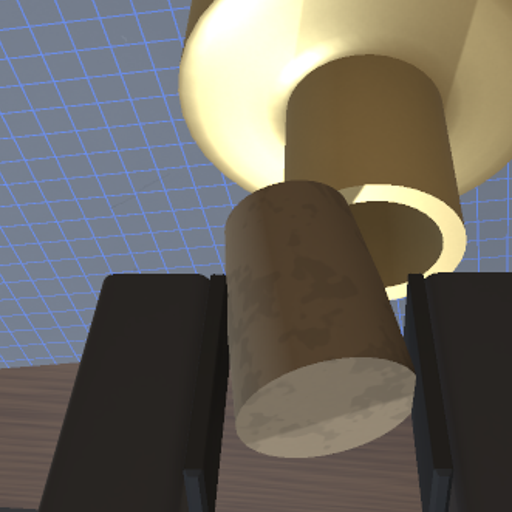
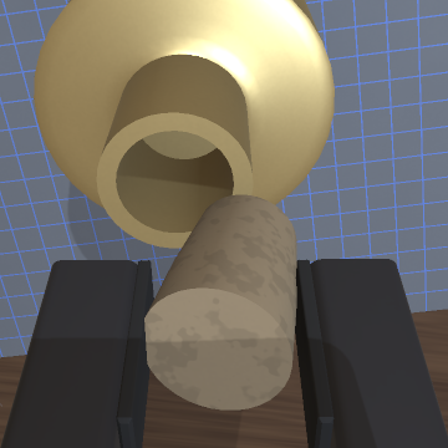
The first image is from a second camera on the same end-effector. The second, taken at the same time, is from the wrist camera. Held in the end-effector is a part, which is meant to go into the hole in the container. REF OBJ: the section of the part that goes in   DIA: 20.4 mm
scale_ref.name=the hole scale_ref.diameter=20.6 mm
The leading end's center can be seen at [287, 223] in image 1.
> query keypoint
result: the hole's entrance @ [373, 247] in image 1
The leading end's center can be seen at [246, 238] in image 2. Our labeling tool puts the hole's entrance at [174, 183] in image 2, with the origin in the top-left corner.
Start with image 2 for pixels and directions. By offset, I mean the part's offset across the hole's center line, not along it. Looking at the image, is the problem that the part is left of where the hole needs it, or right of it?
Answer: It's right of it.
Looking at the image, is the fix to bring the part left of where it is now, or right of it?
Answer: The fix is to bring it left.
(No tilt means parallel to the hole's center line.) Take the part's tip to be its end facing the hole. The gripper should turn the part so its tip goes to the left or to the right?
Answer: So the tip goes to the left.
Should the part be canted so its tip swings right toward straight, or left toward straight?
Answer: Left
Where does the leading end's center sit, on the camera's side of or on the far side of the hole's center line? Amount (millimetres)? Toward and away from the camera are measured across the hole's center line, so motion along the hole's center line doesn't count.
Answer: far side, 9 mm
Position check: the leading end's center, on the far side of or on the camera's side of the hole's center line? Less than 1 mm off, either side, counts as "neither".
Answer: far side
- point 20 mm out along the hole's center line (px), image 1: [382, 369]
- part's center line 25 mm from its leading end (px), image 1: [324, 389]
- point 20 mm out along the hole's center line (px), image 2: [166, 253]
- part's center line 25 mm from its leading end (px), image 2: [218, 338]
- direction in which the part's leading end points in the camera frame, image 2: [0.20, -0.39, 0.90]
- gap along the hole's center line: 3 mm
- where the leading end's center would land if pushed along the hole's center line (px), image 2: [245, 227]
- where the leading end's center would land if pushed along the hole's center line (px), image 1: [288, 206]
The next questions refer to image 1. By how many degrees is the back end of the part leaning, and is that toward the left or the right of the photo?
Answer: 11.1°, toward the right.
